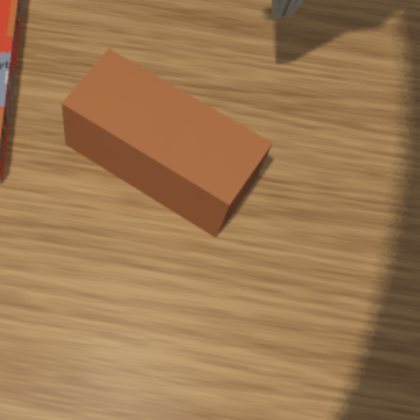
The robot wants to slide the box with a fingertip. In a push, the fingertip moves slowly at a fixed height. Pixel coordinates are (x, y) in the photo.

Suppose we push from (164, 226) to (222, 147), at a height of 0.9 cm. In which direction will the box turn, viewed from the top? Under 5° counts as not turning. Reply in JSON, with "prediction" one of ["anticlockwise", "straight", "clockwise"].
{"prediction": "anticlockwise"}
